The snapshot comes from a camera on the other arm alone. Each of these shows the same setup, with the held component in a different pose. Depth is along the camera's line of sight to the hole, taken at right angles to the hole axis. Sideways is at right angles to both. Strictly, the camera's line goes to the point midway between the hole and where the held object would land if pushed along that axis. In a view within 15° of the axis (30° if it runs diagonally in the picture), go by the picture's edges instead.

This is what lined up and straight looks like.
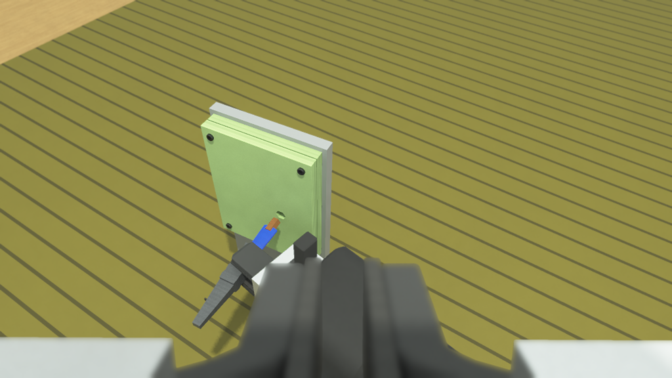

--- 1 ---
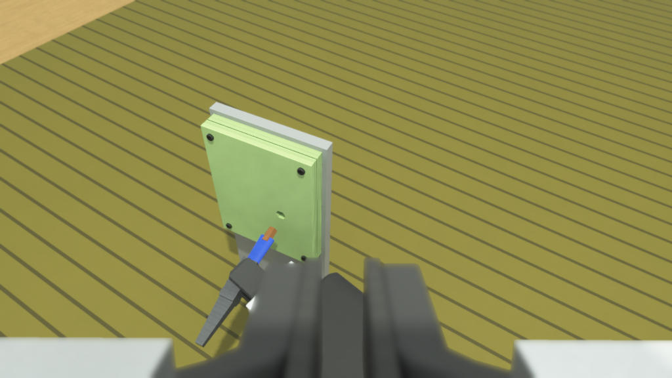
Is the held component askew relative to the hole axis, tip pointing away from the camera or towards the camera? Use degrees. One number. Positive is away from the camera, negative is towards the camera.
-8

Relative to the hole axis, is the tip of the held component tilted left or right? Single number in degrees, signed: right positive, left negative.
-4
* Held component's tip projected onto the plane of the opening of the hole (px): (280, 219)
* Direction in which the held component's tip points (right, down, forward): [0.44, -0.74, 0.51]

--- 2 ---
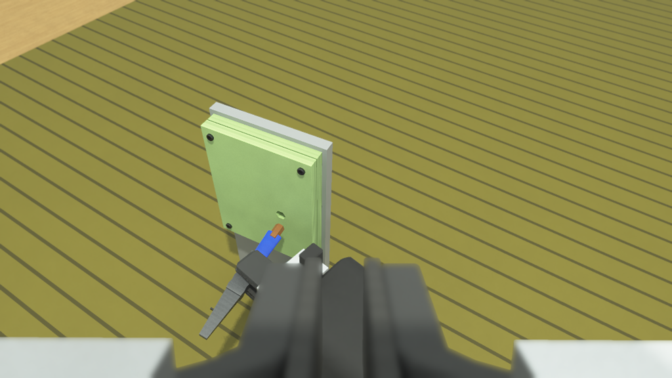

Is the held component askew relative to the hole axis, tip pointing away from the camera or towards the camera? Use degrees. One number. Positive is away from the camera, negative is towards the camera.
-3

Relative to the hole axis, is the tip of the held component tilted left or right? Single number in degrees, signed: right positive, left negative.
-2
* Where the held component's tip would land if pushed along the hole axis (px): (285, 219)
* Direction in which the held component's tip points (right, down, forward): [0.44, -0.68, 0.58]

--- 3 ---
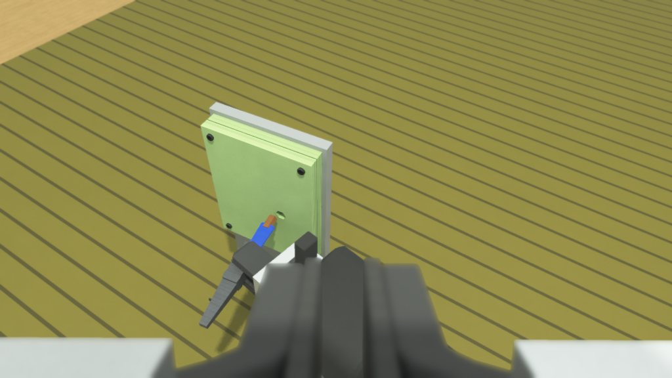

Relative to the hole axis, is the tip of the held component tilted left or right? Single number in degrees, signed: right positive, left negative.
-4
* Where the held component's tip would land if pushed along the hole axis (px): (275, 215)
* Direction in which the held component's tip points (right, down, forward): [0.38, -0.68, 0.63]

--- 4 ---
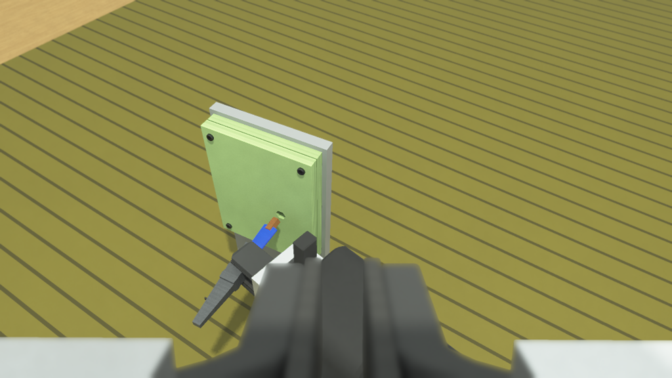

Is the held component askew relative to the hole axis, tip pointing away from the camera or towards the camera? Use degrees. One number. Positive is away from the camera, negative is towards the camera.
0

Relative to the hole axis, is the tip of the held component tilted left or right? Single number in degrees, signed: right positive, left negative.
0
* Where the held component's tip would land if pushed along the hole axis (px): (280, 214)
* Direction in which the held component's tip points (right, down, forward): [0.44, -0.64, 0.63]
